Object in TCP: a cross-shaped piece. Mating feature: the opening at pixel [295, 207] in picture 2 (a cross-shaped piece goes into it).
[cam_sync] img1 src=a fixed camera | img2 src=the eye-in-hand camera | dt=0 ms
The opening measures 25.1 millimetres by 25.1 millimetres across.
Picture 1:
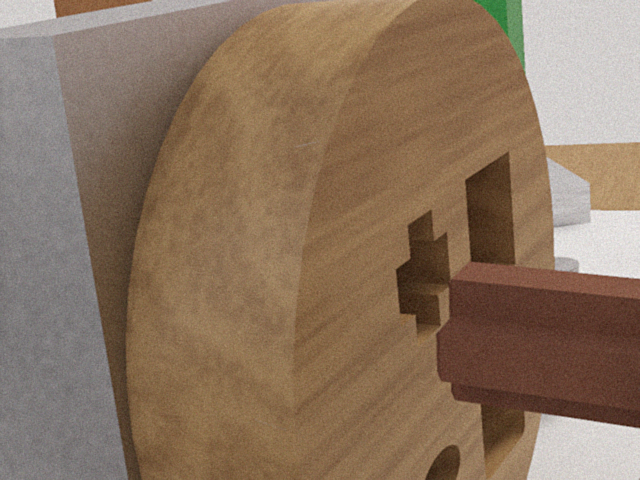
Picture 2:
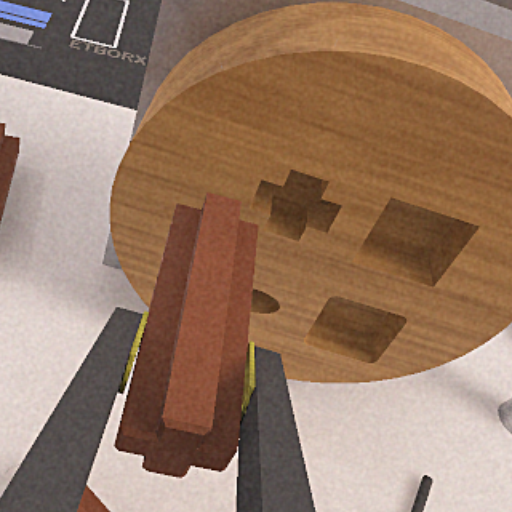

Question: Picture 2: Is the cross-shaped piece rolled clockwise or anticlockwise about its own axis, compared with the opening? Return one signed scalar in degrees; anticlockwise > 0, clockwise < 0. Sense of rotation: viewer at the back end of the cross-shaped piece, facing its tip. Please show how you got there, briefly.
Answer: Across its tip, its midline runs from (177, 213) to (250, 232)
Matched to the opening, that would run from (178, 212) to (250, 232)
So it's rolled about 1° anticlockwise
So: +1
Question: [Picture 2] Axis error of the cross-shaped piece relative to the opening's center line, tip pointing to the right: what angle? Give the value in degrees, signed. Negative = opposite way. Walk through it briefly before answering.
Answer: Tip at (214, 222)
50 mm back along its center line: (184, 395)
If it were straight, that would be at (174, 384)
The difference has a component of 10.4 px to the right
At about 4.87 px/mm, that's 10.4 / 4.87 = 2.1 mm
Its back end leans asin(2.1 / 50) = 2° that way, so its tip points to the left
So: -2
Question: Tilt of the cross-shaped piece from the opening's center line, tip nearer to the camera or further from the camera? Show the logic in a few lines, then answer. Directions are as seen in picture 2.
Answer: Tip at (214, 222)
50 mm back along its center line: (184, 395)
If it were straight, that would be at (174, 384)
The difference has a component of 9.6 px further from the camera
At about 2.79 px/mm, that's 9.6 / 2.79 = 3.4 mm
Its back end leans asin(3.4 / 50) = 4° that way, so its tip points nearer to the camera
So: Nearer
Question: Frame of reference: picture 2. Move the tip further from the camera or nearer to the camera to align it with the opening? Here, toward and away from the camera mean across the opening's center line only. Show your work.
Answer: Picture 2: tip at (214, 222), opening at (295, 207)
Picture 1: tip at (456, 330), opening at (424, 277)
Let g be the gap along the axis, d the offset away from picture 2's camera, and s the offset to the right in picture 2
s ≈ -22.0 mm
In picture 2 it looks 6.1 mm out along the axis: 0.64 g + 0.77 d + 0.08 s = 6.1
In picture 1 it looks 6.1 mm out along the axis: 0.92 g + 0.21 d + 0.35 s = 6.1
Solving: g = 15.6 mm, d = -2.8 mm
So: Further
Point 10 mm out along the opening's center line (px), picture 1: (471, 280)
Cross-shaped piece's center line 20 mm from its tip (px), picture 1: (570, 344)
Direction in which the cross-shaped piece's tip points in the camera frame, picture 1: [-0.90, -0.09, 0.42]
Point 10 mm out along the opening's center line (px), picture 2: (293, 229)
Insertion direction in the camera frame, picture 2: [0.11, -0.58, 0.81]
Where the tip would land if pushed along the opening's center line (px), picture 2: (223, 187)
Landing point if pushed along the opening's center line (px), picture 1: (376, 322)
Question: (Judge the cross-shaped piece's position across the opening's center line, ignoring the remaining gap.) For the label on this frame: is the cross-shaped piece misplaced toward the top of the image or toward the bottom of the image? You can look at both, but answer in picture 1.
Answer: Bottom
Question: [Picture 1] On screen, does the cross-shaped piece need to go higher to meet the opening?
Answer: Yes
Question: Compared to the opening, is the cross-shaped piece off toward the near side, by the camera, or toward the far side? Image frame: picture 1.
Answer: Toward the near side, 20.1 mm.
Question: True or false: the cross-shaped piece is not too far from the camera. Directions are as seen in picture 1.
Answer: True
